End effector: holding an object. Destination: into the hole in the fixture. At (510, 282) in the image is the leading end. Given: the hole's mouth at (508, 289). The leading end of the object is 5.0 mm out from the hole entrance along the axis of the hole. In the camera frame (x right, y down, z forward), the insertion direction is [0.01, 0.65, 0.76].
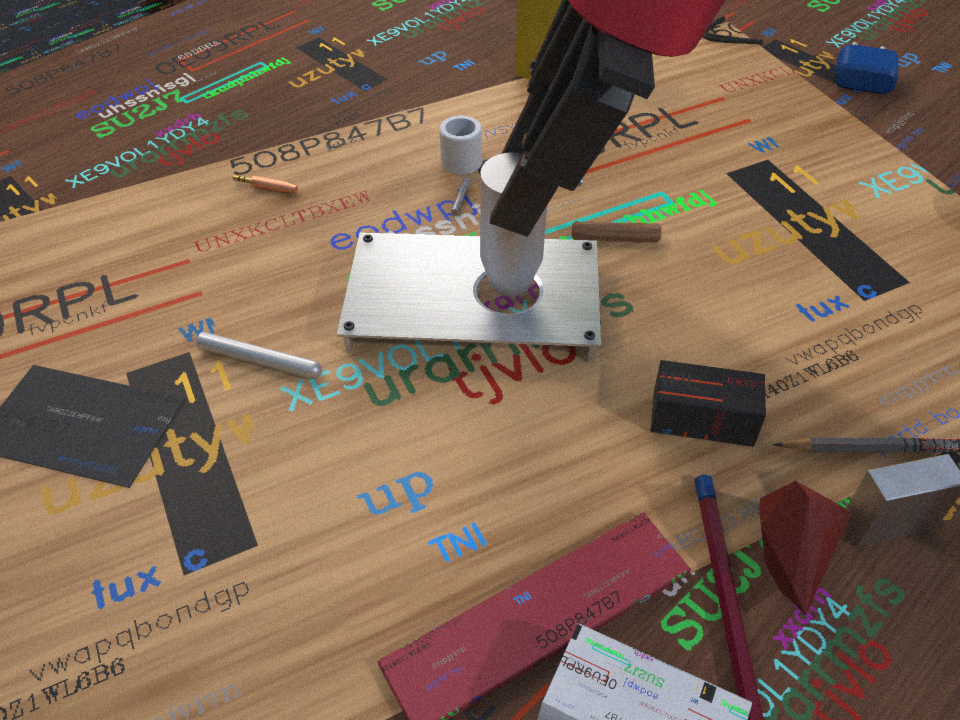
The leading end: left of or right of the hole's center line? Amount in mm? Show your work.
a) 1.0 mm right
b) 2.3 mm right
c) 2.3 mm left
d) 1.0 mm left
Leading end at (510, 282), hole at (508, 289)
Gap along the axis ≈ 5.0 mm
Pushed straight in, it lands at (510, 289)
Its miss has a component of 1.9 px right
Scale that way ≈ 1.91 px/mm
Offset = 1.9 / 1.91 = 1.0 mm
Final answer: a

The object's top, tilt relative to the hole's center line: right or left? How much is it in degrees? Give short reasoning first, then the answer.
Leading end at (510, 282)
30 mm back along its center line: (512, 238)
If it were straight, that would be at (511, 238)
The difference has a component of 1.0 px right
At about 2.03 px/mm, that's 1.0 / 2.03 = 0.5 mm
Its top leans asin(0.5 / 30) = 1° that way, so its leading end points left
Final answer: 1° right

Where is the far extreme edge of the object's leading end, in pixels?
(510, 268)

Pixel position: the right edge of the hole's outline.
(539, 290)

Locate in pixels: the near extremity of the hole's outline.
(507, 312)

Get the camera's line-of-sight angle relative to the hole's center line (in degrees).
45

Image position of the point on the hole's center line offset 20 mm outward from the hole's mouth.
(508, 261)

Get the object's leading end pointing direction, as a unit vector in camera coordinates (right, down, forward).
[-0.01, 0.66, 0.76]
